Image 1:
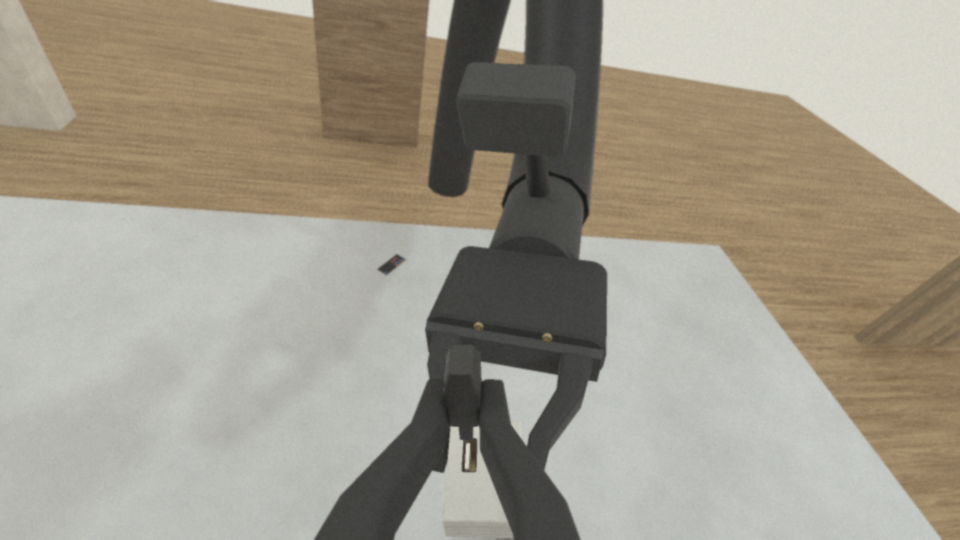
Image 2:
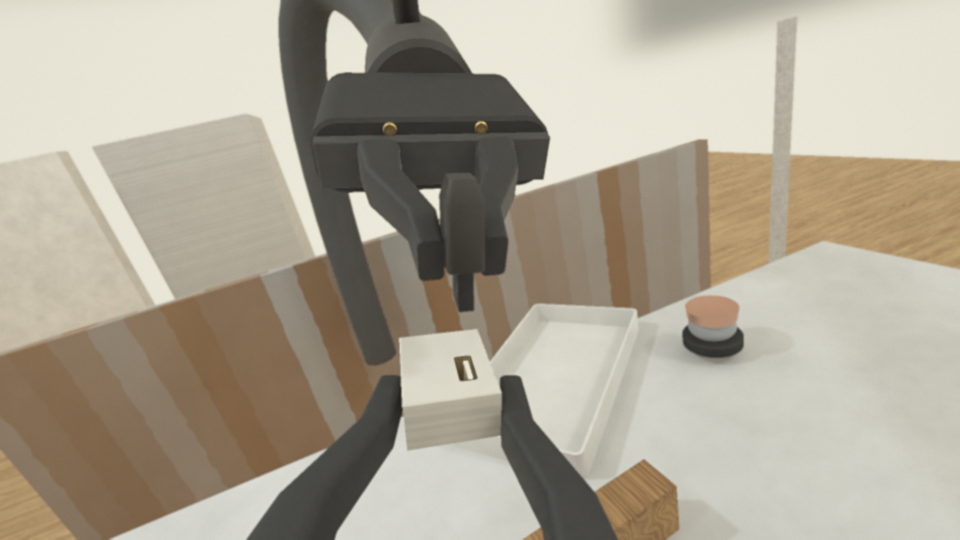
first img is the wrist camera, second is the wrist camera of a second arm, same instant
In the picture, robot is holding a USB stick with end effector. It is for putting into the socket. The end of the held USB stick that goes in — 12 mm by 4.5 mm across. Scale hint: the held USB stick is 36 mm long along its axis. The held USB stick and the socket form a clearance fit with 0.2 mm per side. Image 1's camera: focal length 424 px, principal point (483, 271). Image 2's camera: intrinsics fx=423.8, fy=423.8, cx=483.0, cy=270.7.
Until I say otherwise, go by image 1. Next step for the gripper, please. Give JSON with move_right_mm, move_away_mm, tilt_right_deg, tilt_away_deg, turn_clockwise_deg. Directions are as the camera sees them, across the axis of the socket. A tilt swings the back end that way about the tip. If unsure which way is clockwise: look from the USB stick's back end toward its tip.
{"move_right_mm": -0.1, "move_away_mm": -0.1, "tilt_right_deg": 0, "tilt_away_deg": 0, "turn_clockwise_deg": 0}

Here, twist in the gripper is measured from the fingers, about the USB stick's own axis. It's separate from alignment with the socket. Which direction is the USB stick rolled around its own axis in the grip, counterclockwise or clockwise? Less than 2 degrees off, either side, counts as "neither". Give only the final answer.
neither
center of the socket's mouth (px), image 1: (469, 454)
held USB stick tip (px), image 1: (467, 423)
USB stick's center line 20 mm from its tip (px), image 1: (464, 391)
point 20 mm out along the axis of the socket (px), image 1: (467, 428)
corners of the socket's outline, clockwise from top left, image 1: (464, 439), (476, 439), (475, 471), (462, 471)
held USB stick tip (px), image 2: (463, 302)
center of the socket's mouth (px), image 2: (465, 367)
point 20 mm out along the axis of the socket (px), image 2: (463, 310)
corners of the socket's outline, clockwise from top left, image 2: (454, 357), (469, 355), (476, 378), (460, 380)
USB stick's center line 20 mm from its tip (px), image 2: (461, 237)
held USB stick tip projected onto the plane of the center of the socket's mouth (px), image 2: (465, 368)
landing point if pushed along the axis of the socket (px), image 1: (469, 454)
